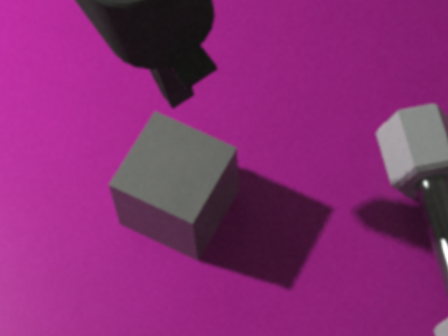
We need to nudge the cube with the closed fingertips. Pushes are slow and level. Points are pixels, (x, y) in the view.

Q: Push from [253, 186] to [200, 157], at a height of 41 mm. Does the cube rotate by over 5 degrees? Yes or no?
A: Yes
